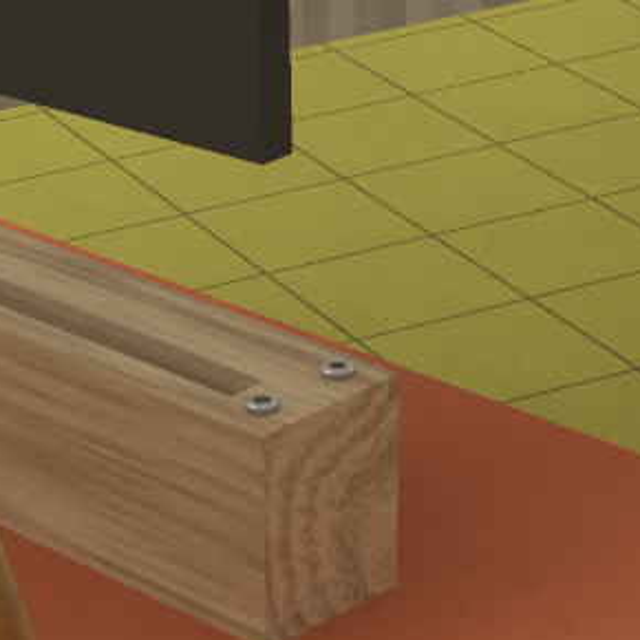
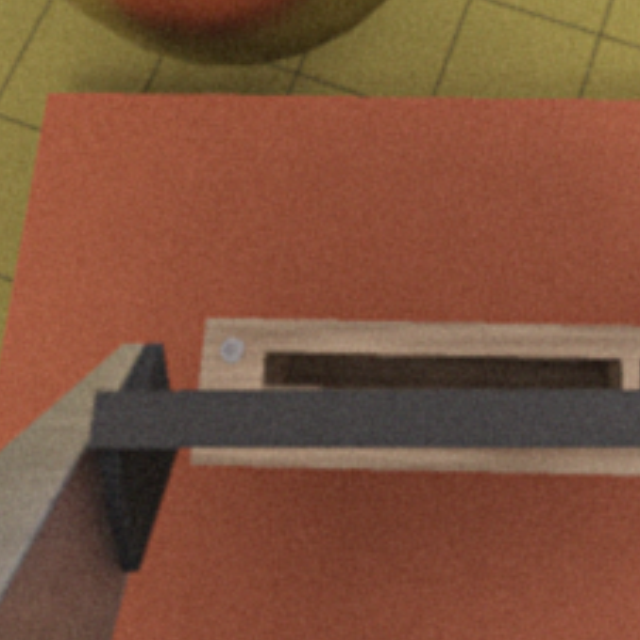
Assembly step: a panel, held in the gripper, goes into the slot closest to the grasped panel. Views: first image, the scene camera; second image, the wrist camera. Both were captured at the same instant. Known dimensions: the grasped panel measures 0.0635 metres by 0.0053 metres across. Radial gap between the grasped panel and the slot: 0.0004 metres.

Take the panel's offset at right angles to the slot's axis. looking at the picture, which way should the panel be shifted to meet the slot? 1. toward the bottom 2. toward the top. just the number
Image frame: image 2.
2

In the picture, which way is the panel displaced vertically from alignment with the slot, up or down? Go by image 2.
Down

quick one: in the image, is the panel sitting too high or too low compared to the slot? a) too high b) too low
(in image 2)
b
